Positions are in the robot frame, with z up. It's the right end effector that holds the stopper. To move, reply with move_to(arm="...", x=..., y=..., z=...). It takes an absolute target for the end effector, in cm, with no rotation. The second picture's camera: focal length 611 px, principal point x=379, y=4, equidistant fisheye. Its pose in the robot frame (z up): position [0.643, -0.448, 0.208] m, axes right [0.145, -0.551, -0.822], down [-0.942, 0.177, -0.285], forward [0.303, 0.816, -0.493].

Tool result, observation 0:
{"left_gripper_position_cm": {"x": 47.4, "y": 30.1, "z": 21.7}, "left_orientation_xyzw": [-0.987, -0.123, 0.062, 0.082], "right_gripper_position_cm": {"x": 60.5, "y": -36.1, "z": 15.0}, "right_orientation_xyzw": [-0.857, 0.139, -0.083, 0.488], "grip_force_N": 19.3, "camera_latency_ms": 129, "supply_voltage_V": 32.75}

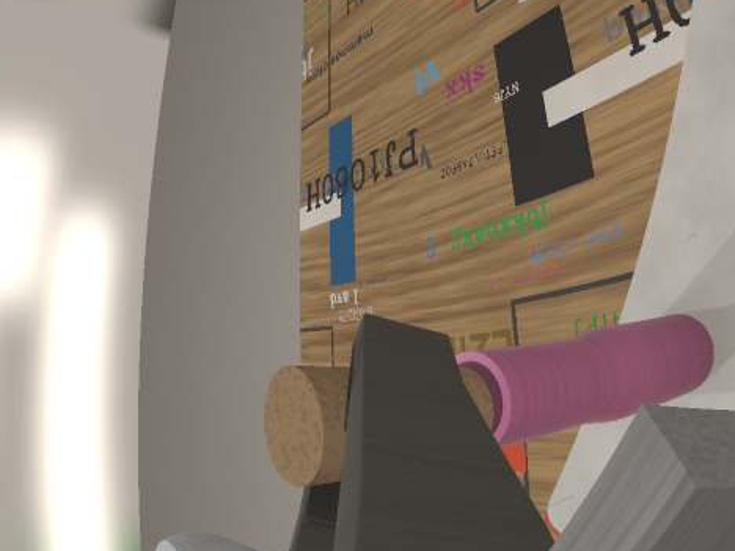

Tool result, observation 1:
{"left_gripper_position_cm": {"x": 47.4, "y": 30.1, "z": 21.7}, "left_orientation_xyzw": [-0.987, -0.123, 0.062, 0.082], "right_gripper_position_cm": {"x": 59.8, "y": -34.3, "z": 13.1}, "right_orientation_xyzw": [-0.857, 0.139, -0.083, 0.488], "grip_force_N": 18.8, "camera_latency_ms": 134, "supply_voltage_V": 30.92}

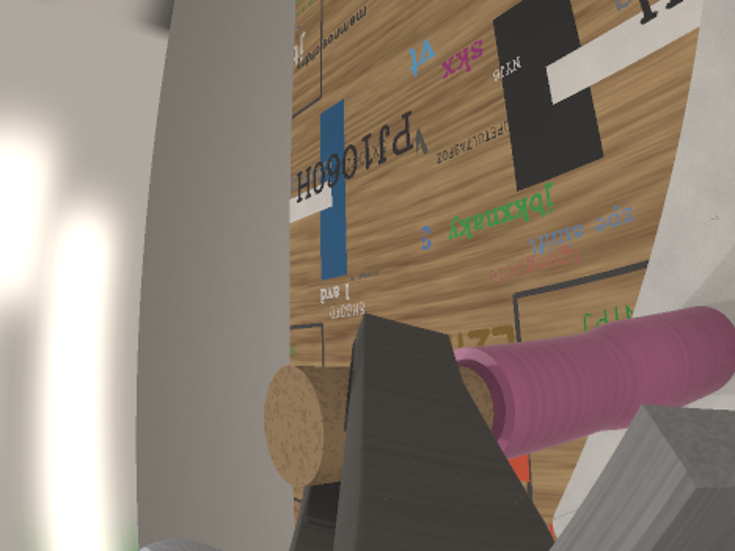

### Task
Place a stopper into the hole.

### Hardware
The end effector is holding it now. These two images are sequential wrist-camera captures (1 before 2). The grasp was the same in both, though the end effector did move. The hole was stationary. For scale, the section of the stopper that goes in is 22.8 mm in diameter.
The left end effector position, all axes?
{"x": 47.4, "y": 30.1, "z": 21.7}
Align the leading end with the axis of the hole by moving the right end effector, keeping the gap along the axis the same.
move_to(arm="right", x=59.8, y=-34.3, z=13.1)
